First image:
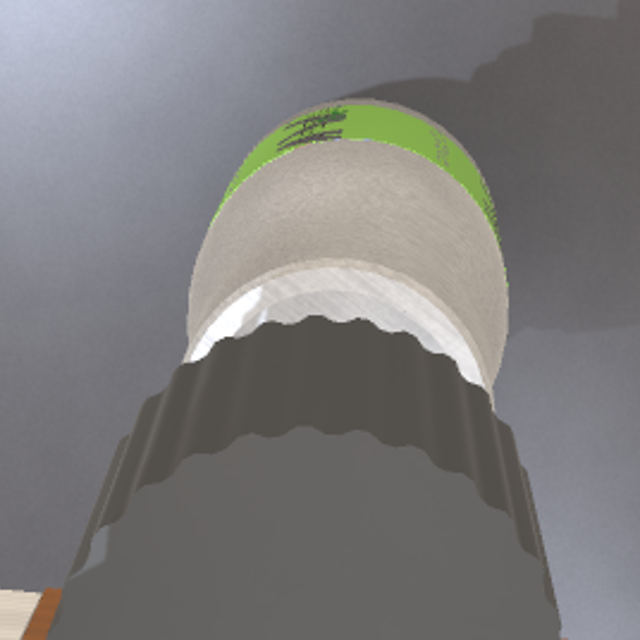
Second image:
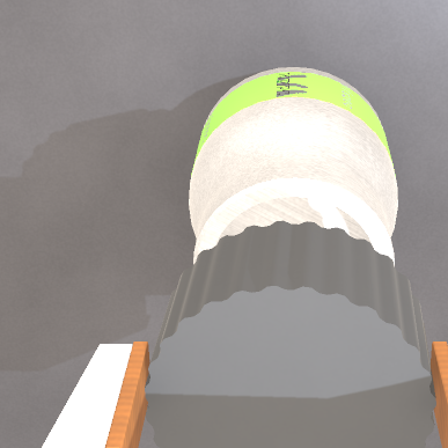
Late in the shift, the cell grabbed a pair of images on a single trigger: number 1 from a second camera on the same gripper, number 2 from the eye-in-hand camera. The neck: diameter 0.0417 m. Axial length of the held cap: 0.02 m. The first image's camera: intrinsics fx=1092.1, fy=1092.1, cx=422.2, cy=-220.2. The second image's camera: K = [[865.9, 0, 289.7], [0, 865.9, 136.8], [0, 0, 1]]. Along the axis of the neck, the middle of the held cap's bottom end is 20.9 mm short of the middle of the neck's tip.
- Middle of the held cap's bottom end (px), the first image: (317, 532)
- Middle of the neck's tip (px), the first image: (332, 423)
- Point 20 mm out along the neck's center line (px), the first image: (317, 531)
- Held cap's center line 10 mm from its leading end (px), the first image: (312, 601)
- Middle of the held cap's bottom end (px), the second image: (294, 334)
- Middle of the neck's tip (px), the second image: (293, 270)
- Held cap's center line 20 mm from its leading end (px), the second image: (289, 408)
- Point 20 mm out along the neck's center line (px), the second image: (294, 328)
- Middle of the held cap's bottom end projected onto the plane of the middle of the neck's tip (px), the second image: (293, 272)
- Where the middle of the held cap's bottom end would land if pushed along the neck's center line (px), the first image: (332, 419)
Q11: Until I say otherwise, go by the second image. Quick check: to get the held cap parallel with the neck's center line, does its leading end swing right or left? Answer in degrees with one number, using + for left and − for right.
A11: 3
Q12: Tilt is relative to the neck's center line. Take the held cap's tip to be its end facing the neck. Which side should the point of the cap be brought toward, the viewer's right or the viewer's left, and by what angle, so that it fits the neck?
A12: The viewer's left, 3°
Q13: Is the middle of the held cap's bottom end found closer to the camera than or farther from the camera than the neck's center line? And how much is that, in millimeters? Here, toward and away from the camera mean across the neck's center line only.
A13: Farther, 1 mm
